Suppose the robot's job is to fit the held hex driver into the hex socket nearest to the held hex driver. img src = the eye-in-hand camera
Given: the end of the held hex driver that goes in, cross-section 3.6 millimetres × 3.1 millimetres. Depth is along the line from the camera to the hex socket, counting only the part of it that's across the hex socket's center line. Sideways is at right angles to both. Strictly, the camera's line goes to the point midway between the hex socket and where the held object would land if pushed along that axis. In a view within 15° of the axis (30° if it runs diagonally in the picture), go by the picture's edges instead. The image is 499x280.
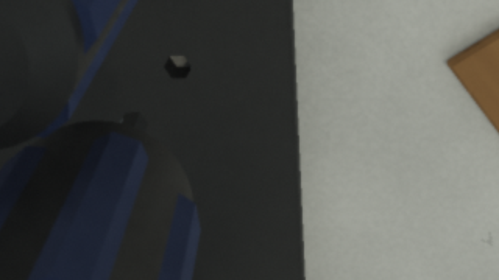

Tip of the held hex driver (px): (133,123)
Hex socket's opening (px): (177,67)
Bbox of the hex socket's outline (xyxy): [164, 56, 191, 78]
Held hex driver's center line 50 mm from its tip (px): (75,270)
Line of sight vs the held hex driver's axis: 16°
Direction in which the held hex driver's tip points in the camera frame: [-0.10, -0.19, 0.98]

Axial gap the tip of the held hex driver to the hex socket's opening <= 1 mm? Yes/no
No
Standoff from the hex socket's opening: 22 mm
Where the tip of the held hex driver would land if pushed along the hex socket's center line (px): (169,50)

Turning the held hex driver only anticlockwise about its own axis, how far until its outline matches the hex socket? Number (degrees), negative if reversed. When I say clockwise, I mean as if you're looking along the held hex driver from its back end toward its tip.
0

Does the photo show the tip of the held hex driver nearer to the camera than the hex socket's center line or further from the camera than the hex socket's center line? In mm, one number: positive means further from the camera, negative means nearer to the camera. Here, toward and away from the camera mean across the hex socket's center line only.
-2

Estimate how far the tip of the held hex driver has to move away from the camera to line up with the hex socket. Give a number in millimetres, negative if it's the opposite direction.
2

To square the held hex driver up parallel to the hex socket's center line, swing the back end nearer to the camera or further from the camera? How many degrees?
Further, 14°

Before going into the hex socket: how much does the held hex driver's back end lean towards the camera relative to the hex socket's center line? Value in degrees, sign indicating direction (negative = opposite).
14

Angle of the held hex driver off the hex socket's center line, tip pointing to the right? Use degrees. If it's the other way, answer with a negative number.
-1
